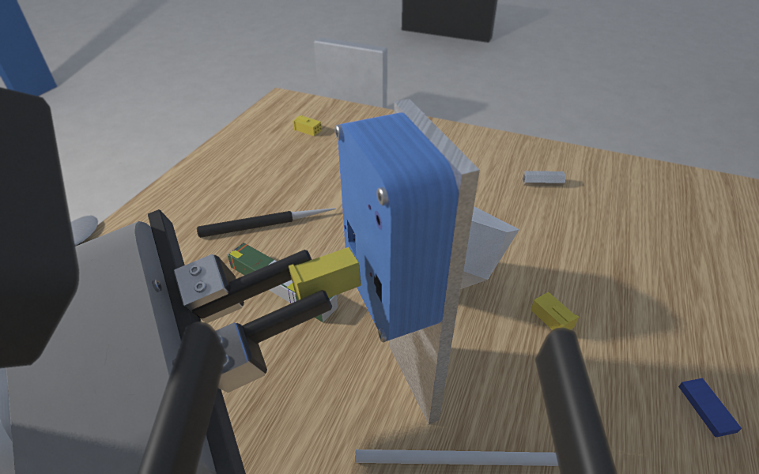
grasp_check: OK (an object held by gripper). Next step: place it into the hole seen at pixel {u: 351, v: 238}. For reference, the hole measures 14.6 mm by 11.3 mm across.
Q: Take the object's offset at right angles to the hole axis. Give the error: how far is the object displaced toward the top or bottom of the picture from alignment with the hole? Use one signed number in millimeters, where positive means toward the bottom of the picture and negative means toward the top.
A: +12.7 mm
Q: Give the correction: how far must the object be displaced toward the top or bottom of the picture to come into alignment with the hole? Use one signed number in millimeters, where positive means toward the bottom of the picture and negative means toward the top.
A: -12.7 mm
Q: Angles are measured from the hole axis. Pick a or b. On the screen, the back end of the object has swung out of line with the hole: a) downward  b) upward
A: a
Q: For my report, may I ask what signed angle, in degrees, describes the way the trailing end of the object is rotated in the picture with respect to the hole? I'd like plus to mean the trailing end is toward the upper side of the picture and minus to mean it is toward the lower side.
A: -4°
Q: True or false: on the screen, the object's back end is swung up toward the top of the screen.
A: False
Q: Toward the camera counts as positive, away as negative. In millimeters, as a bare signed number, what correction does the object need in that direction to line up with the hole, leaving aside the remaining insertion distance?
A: -15.2
